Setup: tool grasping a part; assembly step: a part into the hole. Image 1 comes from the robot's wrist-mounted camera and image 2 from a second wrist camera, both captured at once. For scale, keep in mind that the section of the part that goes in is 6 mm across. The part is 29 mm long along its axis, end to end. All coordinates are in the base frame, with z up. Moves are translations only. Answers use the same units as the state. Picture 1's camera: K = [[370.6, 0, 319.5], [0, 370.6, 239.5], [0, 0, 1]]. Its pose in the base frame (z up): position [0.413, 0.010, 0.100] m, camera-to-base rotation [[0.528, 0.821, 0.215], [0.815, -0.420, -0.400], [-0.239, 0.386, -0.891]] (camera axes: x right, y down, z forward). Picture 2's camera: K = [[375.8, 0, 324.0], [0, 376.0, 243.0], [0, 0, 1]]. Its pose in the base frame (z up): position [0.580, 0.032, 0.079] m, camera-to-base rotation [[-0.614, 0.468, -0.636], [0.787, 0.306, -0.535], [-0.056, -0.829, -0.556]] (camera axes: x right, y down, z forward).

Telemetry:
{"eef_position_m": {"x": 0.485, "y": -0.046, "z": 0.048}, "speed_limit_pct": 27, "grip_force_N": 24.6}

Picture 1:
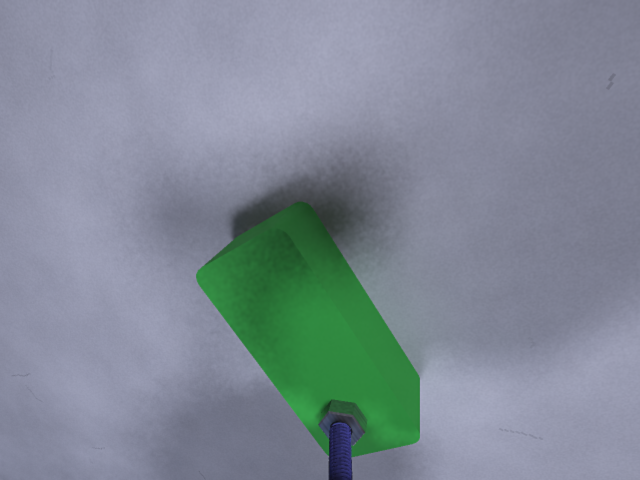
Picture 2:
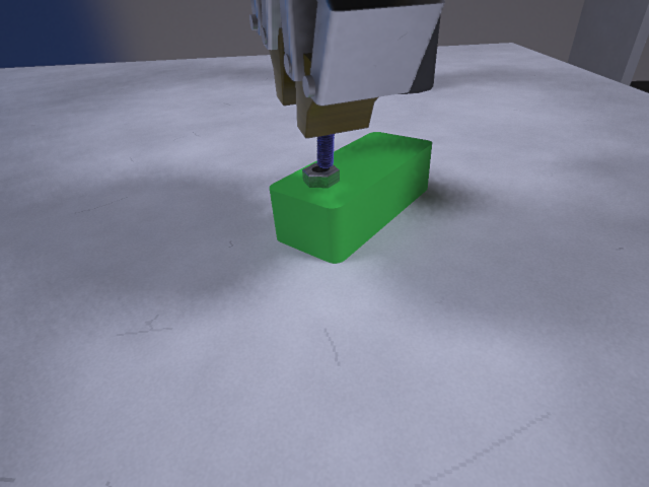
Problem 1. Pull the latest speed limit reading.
27%

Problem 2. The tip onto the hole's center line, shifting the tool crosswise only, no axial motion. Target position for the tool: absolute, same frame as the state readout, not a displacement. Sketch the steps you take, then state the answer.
Now at {"x": 0.485, "y": -0.046, "z": 0.048}
Move by {"x": 0.002, "y": -0.001, "z": 0.000}
x: 0.485 + 0.002 = 0.487
y: -0.046 - 0.001 = -0.047
z: 0.048 + 0.000 = 0.048
Answer: {"x": 0.487, "y": -0.047, "z": 0.048}
